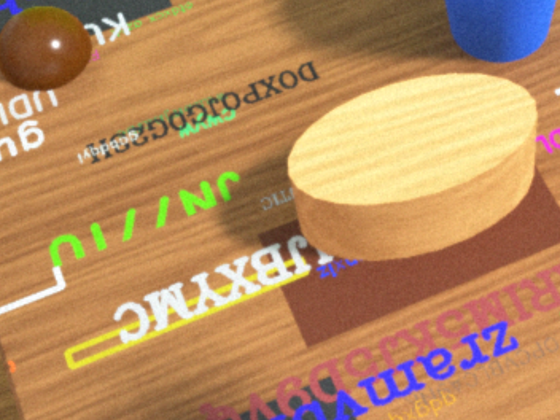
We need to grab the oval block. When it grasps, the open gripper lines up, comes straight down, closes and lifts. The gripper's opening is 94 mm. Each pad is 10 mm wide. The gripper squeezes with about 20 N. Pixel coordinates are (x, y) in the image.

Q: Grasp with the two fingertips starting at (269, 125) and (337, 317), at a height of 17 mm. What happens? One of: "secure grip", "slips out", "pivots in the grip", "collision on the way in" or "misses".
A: slips out
